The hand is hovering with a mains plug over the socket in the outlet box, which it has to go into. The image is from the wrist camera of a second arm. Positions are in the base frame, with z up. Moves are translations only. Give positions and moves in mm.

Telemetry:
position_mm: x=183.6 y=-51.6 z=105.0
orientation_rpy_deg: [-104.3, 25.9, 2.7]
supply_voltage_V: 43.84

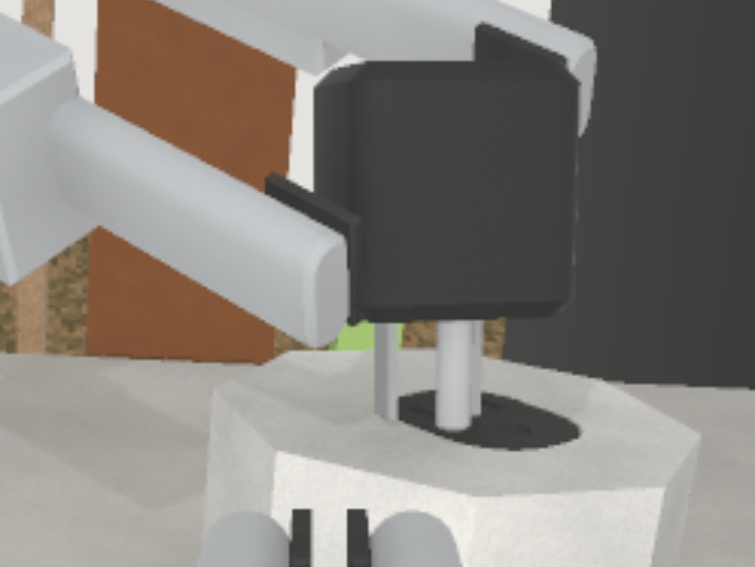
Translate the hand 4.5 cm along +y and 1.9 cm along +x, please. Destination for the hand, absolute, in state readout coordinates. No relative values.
x=202.6 y=-6.6 z=105.0
